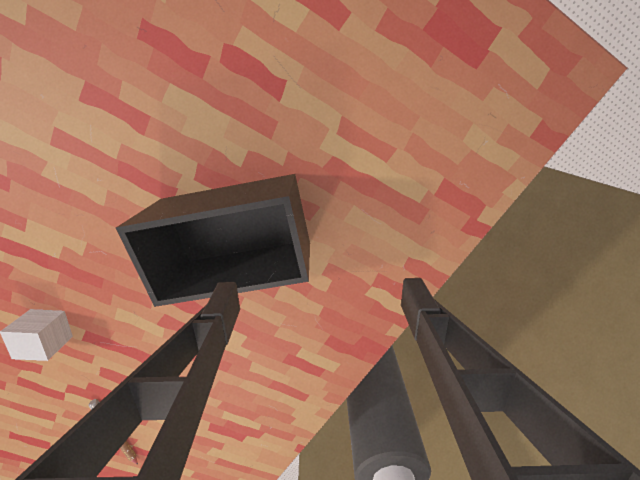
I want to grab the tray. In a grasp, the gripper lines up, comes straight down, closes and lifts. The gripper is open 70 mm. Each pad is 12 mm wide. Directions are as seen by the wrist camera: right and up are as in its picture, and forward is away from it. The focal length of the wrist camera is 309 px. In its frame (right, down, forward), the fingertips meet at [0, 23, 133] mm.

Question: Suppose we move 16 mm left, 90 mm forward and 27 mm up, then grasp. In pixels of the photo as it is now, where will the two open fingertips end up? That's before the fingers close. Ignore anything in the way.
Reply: [249, 236] and [346, 233]

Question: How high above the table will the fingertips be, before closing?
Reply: 28 mm

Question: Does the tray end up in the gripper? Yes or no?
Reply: Yes
